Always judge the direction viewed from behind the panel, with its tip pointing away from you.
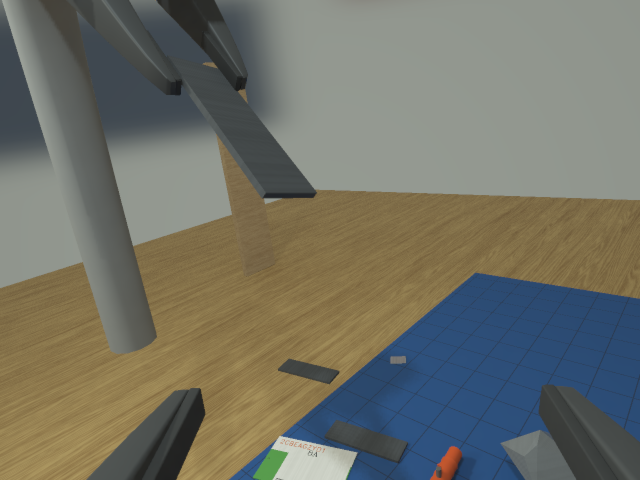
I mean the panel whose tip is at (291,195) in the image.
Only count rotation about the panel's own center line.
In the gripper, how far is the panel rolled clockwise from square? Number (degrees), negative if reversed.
-17.1
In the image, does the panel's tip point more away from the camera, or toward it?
Toward
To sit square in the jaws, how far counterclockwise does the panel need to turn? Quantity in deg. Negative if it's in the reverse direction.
-17.1
